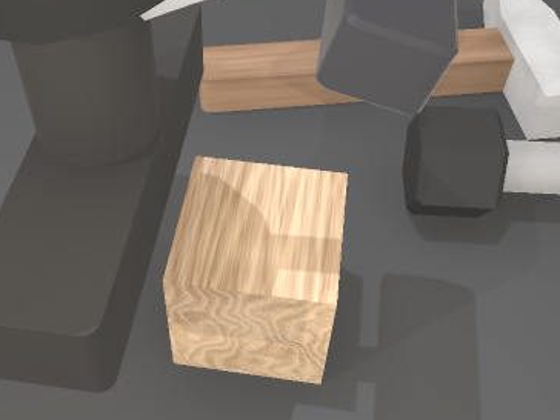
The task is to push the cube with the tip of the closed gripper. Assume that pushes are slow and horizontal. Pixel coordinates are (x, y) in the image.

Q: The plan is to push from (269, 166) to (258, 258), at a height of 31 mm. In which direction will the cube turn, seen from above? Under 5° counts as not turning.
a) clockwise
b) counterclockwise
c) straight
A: c
